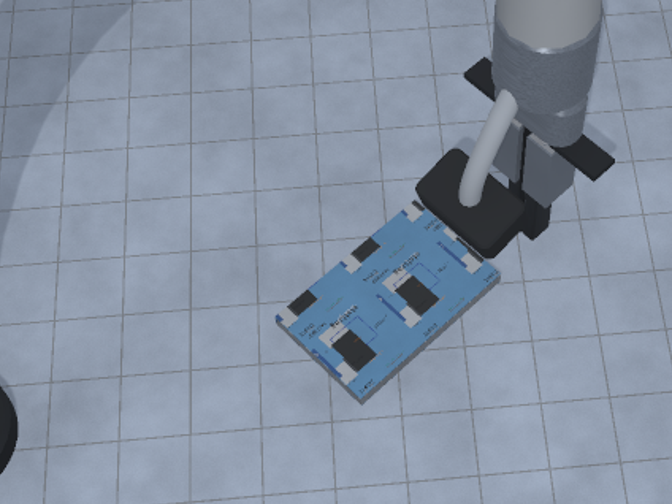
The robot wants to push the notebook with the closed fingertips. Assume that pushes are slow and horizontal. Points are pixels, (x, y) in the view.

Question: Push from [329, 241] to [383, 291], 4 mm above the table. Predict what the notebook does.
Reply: It slides along with almost no turn.
